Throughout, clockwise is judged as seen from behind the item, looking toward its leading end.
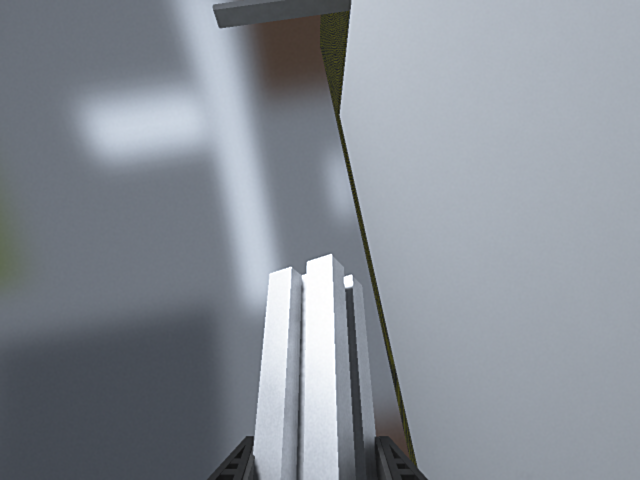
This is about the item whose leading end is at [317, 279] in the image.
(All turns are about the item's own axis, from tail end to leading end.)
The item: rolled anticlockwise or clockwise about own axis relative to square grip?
anticlockwise
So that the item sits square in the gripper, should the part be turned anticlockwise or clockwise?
clockwise
